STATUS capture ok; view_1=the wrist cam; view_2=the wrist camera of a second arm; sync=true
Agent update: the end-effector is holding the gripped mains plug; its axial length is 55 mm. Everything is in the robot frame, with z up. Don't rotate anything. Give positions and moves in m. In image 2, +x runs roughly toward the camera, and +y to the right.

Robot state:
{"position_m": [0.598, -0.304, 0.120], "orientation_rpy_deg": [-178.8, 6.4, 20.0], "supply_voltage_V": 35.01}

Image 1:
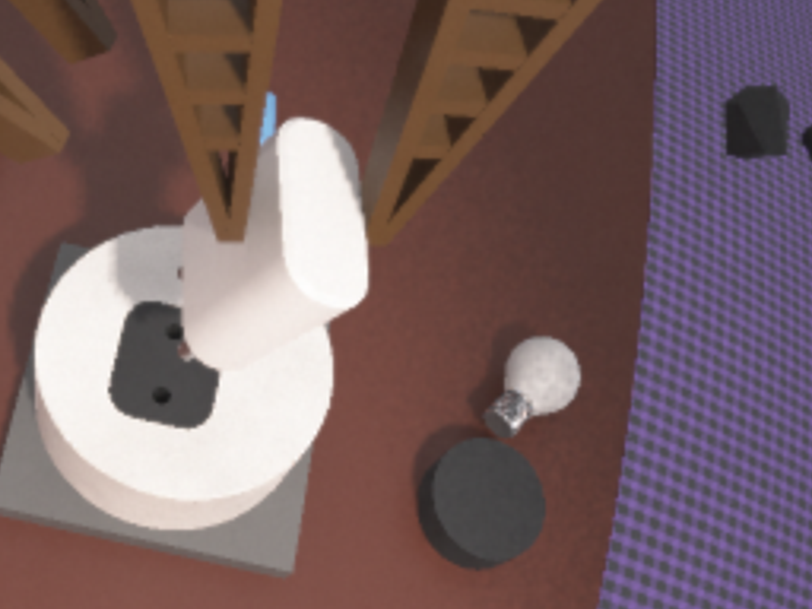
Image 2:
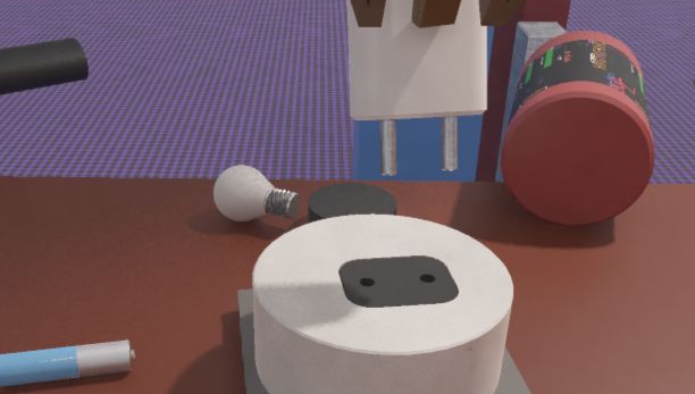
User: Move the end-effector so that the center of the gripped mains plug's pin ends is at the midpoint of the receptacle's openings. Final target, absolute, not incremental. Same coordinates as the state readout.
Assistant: [0.598, -0.308, 0.084]

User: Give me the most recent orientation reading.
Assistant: [-178.8, 6.4, 20.0]

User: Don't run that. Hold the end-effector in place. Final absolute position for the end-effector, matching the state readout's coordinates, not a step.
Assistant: [0.598, -0.304, 0.120]
